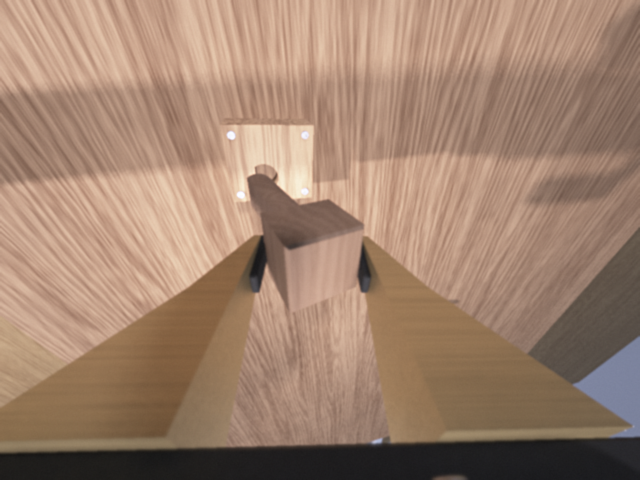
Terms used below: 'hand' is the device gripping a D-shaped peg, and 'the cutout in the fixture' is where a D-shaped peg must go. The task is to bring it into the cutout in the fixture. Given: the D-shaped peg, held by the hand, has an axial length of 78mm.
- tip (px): (258, 190)
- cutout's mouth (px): (264, 178)
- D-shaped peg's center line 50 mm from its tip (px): (292, 230)
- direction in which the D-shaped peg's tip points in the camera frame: [-0.47, -0.49, 0.73]
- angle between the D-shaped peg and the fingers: 27°
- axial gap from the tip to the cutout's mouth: 31.3 mm
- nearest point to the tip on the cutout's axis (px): (265, 197)
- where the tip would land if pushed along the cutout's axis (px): (258, 171)
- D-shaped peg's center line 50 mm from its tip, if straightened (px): (258, 240)
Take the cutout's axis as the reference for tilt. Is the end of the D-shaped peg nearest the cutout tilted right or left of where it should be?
left
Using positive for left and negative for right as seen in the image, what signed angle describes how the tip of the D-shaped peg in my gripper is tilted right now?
16°
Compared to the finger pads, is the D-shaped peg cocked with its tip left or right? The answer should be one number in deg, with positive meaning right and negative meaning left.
-27
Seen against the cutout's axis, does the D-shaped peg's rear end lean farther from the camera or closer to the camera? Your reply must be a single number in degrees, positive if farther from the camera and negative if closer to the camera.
-3
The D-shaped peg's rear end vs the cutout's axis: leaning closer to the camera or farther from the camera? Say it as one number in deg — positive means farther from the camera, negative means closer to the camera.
-3
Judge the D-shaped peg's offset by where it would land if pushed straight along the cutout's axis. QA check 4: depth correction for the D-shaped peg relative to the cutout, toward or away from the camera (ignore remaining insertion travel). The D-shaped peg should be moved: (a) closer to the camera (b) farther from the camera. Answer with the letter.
b
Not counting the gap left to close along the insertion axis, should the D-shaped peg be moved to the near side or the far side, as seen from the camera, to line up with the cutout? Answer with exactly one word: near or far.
far
